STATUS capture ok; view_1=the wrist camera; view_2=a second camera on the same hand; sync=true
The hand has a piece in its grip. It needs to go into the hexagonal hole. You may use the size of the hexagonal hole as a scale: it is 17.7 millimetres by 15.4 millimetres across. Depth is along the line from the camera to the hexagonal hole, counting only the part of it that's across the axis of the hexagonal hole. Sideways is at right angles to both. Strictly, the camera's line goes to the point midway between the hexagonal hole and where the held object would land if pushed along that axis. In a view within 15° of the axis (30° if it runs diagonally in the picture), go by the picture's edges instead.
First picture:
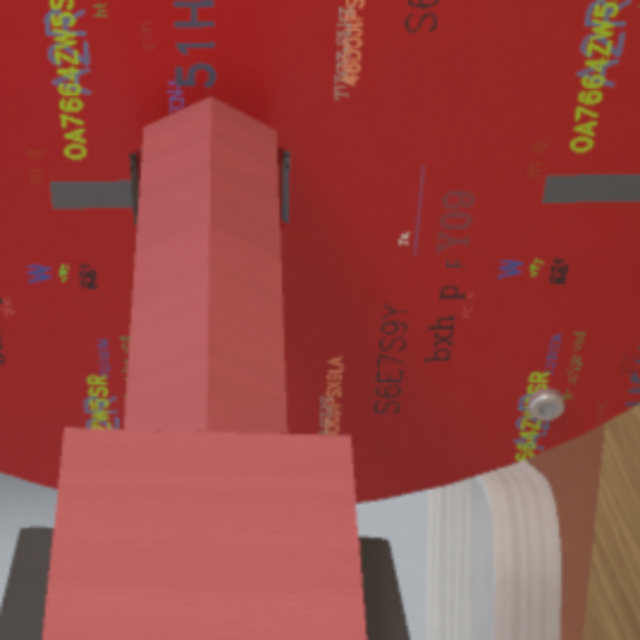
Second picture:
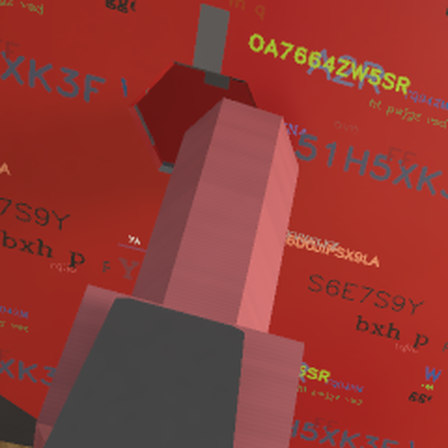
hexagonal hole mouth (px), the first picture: x=210, y=190
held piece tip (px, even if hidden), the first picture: x=208, y=157
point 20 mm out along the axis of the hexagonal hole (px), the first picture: x=208, y=315
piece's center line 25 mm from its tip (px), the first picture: x=206, y=320
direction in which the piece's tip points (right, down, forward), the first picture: [0.03, -0.71, 0.70]
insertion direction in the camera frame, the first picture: [0.03, -0.71, 0.70]
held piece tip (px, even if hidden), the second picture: x=243, y=148
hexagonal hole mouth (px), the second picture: x=201, y=127
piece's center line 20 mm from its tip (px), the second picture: x=221, y=232
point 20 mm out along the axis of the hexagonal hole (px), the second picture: x=175, y=209
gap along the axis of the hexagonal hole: 2.4 mm
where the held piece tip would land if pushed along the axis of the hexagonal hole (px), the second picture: x=245, y=139
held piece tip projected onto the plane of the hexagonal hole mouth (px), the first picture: x=209, y=143
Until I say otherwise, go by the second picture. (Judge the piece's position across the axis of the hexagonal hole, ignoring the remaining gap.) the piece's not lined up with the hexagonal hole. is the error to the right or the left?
to the right
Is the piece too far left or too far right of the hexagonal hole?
right
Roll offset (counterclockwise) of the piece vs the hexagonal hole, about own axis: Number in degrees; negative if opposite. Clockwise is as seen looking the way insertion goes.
-3
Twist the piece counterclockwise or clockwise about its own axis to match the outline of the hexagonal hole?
counterclockwise
